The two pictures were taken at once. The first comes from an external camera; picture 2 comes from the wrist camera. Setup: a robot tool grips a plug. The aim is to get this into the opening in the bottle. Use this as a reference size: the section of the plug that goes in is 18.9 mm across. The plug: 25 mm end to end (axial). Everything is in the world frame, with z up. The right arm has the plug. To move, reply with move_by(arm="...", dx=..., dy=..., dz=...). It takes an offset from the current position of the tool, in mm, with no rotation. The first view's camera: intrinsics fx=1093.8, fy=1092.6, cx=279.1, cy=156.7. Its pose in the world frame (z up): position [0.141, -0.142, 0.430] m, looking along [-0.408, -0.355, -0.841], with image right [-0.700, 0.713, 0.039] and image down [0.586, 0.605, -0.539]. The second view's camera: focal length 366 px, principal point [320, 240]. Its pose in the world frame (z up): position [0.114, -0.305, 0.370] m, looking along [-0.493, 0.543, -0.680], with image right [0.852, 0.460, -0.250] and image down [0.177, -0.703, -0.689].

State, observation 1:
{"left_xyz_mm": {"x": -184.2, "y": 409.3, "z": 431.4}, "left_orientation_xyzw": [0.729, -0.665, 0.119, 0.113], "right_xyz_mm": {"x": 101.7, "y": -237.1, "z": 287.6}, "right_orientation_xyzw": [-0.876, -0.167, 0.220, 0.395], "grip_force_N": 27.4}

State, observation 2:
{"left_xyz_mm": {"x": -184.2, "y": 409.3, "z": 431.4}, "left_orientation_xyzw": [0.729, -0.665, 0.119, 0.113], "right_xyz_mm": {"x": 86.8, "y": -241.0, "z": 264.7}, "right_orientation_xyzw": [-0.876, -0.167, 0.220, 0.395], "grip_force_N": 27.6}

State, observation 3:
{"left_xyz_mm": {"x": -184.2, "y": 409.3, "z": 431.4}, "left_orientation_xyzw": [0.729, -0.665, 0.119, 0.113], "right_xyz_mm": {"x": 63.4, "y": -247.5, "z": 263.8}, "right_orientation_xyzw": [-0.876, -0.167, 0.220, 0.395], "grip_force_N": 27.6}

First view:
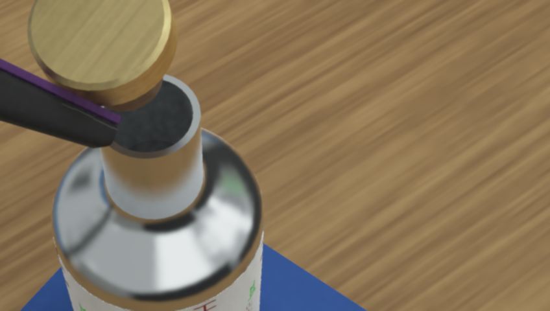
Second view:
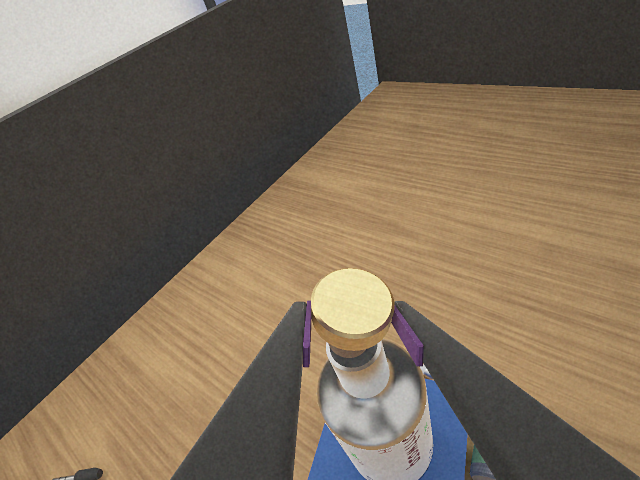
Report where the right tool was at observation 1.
{"x": 101.7, "y": -237.1, "z": 287.6}
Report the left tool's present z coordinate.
431.4 mm
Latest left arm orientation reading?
[0.729, -0.665, 0.119, 0.113]
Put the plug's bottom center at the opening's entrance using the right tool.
move_by(arm="right", dx=-1.9, dy=3.4, dz=-11.7)
